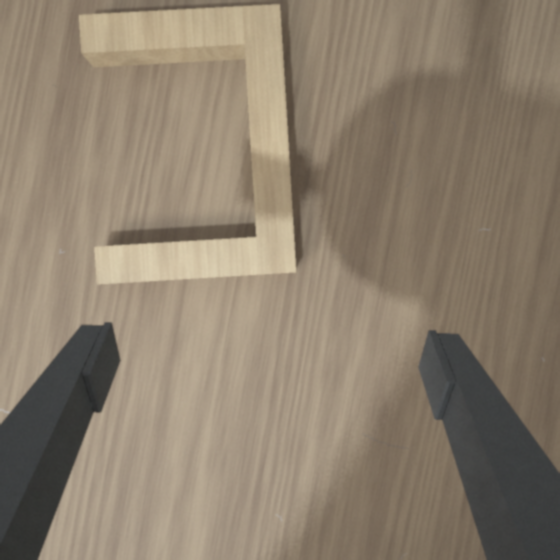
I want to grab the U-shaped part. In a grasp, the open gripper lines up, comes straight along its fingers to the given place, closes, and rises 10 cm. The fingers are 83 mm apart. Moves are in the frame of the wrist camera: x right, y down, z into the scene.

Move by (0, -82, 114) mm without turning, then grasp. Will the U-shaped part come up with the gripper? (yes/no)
no

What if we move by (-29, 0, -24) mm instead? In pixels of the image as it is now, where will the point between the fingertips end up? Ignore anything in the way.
(136, 359)

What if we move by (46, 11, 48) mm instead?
(397, 356)

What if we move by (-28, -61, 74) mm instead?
(208, 177)

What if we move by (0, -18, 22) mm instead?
(272, 279)

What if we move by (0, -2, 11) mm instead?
(271, 332)

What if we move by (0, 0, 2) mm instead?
(270, 343)

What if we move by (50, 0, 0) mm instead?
(455, 344)

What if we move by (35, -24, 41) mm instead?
(371, 262)
